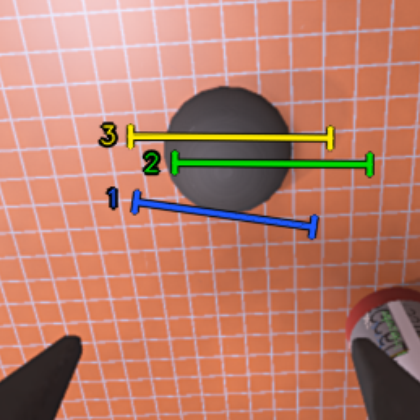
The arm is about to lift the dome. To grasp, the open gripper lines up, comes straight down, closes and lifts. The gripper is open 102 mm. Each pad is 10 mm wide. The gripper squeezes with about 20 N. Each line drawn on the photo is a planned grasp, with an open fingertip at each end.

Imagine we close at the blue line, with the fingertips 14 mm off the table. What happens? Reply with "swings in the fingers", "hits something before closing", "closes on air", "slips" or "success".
slips
